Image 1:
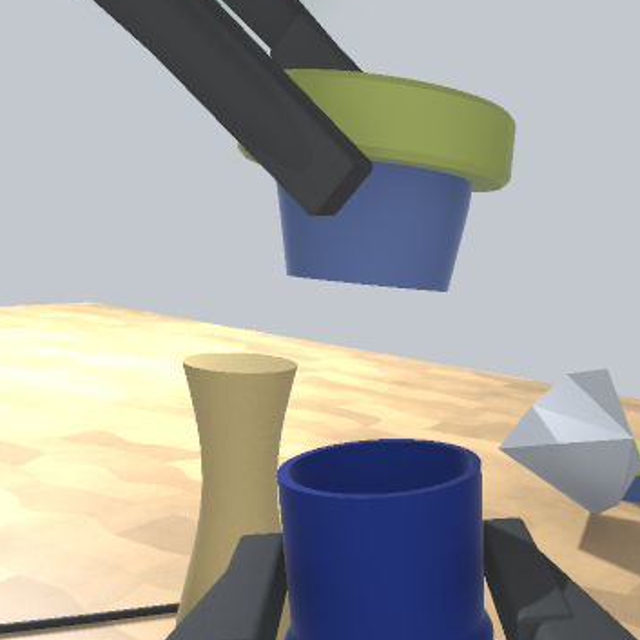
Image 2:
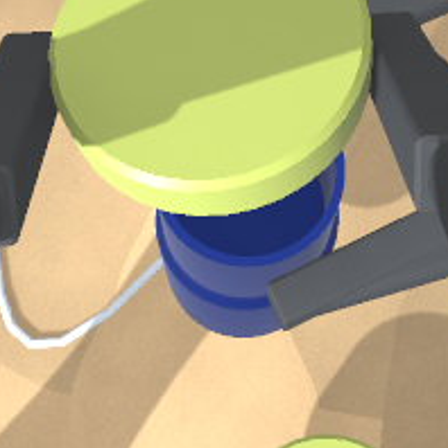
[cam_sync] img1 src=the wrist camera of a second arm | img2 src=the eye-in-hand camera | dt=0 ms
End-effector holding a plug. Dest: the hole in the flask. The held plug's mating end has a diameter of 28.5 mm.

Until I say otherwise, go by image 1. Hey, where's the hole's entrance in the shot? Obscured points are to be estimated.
(380, 465)
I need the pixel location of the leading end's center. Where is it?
(368, 283)
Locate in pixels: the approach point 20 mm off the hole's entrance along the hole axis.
(373, 339)
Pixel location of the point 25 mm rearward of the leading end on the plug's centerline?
(380, 109)
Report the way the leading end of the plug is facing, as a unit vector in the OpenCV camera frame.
[-0.10, 0.97, 0.22]
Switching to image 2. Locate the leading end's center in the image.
(232, 121)
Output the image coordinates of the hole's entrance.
(249, 168)
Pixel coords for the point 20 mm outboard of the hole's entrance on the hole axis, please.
(251, 129)
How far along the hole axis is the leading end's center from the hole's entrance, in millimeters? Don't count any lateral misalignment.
28.1 mm
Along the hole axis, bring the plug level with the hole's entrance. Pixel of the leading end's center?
(232, 178)
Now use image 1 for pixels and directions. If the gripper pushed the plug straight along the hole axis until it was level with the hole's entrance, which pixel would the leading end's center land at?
(378, 459)
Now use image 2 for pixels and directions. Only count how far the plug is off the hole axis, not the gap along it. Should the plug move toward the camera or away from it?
away
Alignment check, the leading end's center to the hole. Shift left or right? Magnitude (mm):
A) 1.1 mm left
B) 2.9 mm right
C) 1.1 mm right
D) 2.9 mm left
B
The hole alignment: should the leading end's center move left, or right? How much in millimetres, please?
Right, 2.9 mm
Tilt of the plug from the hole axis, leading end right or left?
Right
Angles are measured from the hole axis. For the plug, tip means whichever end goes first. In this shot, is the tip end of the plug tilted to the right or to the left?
It's tilted to the right.
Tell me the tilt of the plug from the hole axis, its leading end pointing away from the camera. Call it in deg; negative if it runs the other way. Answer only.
-5
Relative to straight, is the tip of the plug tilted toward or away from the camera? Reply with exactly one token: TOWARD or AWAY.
TOWARD
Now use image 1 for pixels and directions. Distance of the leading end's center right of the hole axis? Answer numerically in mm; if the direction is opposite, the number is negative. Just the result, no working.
-0.3
